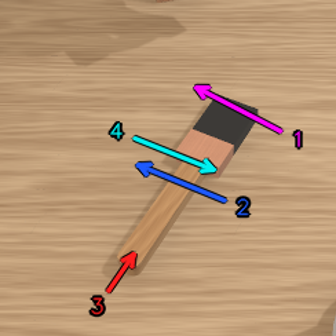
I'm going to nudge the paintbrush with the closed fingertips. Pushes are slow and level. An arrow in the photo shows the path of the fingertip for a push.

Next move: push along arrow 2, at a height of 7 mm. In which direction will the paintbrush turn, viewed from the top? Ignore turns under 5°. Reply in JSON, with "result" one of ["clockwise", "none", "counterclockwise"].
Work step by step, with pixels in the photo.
The push goes from [224, 200] to [138, 165].
In the photo, it goes mostly left.
The center of mass is at [194, 168].
The push's line passes below the center of mass.
Pushing left, below the center of mass, turns it clockwise.
Answer: {"result": "clockwise"}
